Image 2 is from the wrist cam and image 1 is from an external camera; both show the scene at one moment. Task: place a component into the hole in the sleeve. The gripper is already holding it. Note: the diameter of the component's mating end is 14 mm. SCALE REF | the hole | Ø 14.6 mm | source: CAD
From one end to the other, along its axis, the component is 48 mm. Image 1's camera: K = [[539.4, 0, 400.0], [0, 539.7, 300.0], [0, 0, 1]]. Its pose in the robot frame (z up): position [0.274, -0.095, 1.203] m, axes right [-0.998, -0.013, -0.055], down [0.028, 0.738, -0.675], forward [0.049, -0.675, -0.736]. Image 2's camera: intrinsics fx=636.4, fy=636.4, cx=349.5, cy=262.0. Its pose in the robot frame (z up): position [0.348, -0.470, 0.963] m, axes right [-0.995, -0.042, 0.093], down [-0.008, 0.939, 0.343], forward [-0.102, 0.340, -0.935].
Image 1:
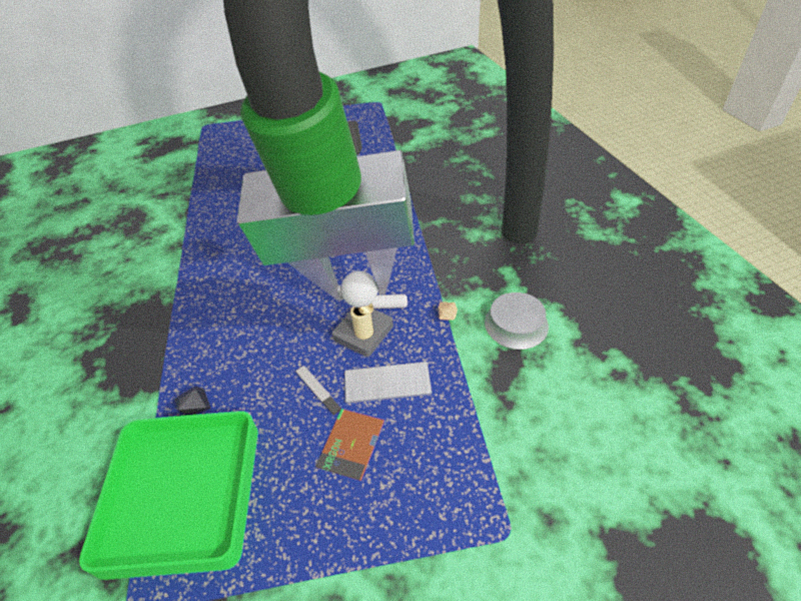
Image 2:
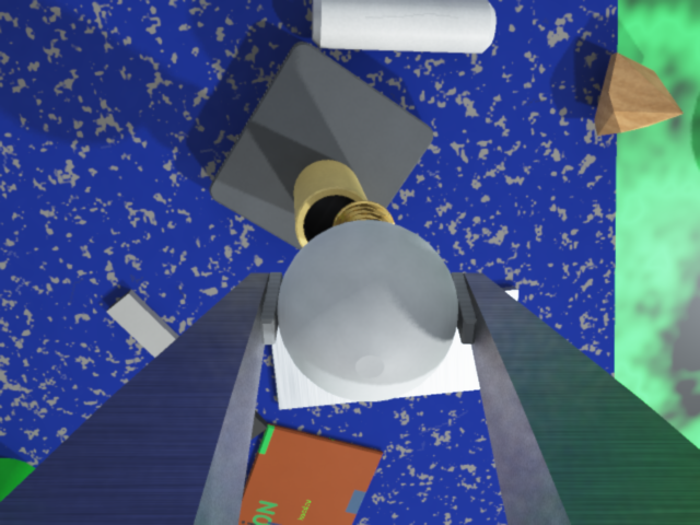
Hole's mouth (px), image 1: [360, 310]
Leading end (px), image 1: [366, 308]
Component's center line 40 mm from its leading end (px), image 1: [357, 284]
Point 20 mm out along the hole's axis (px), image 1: [357, 296]
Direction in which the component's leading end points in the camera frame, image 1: [0.14, 0.53, 0.84]
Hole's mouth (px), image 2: [335, 226]
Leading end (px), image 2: [364, 227]
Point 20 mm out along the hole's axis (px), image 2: [342, 256]
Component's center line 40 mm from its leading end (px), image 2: [368, 335]
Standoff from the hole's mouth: 2.5 mm
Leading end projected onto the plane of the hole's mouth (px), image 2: [362, 224]
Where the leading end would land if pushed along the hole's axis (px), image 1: [366, 310]
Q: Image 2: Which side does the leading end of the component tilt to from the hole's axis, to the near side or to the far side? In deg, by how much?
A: Near side, 8 degrees
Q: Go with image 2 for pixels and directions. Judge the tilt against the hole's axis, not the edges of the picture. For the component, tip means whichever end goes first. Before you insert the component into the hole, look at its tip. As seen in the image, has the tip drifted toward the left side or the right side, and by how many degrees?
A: The right side, 8 degrees
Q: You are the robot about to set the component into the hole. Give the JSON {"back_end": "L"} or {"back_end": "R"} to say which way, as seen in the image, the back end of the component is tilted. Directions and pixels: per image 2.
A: {"back_end": "L"}
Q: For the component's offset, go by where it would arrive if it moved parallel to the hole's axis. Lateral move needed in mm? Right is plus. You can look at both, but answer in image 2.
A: -6.0 mm
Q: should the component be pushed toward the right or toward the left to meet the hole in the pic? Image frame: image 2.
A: toward the left
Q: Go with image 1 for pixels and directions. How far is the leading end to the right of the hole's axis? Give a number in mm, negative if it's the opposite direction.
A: 6.1
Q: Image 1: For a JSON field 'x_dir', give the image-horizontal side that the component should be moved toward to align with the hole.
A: left
